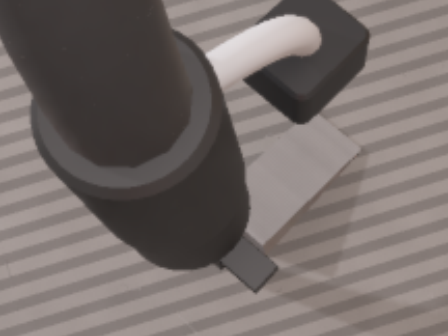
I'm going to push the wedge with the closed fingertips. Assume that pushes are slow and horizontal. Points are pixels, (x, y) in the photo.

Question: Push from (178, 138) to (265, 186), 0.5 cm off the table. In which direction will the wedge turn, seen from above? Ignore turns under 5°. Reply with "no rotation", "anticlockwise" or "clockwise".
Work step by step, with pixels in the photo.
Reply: In the photo, it goes mostly right.
The center of mass is at (276, 191).
The push's line passes through the center of mass.
Pushing right, through the center of mass, slides it with almost no turn.
Answer: no rotation
